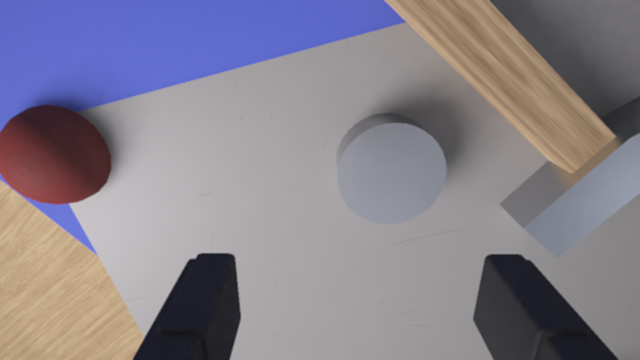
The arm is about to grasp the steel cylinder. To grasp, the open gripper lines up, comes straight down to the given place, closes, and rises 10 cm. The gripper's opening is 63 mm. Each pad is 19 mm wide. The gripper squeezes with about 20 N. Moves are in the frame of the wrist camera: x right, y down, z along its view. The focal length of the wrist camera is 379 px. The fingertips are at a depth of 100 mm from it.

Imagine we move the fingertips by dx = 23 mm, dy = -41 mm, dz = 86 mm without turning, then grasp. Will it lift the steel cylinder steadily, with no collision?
Yes.

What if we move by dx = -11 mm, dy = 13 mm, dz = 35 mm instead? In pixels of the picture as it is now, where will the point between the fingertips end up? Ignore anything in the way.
[317, 296]

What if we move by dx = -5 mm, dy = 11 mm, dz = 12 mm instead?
[336, 314]
